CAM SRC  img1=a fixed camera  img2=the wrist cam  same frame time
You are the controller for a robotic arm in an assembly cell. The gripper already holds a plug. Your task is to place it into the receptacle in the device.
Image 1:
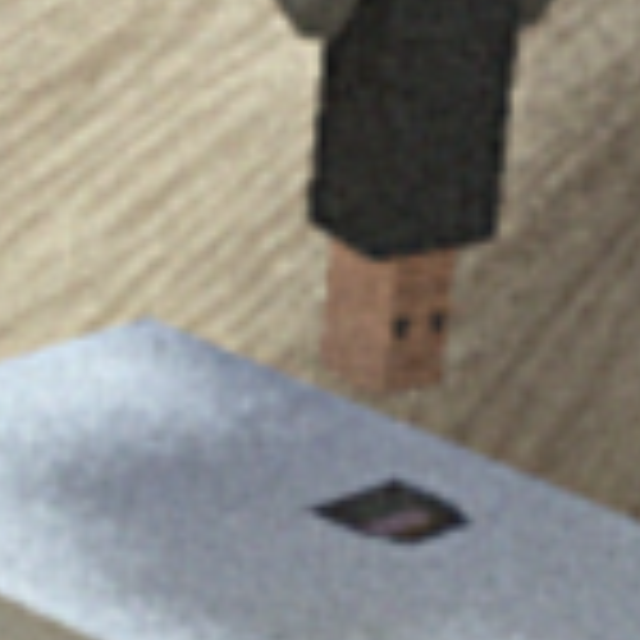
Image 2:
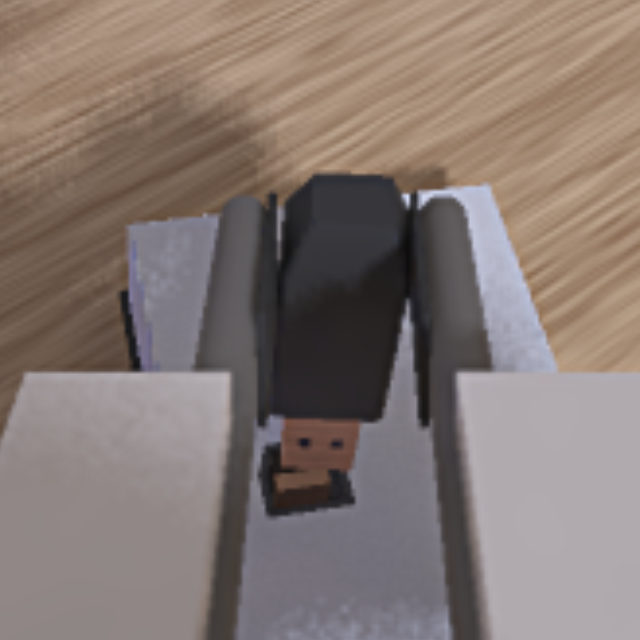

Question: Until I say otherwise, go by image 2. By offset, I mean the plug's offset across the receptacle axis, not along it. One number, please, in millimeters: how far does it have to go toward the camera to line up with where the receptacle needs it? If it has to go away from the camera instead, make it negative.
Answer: -2.2 mm
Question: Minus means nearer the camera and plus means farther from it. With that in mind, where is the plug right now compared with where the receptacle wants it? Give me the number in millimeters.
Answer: -2.2 mm
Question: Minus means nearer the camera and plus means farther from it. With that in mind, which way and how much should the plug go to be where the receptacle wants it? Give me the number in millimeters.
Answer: +2.2 mm
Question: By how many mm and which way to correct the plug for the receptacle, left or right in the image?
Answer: 1.0 mm left
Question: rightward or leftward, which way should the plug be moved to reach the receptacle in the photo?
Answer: leftward
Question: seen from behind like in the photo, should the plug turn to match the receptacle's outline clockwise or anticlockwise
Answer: anticlockwise
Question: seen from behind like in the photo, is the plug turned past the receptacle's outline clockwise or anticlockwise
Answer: clockwise
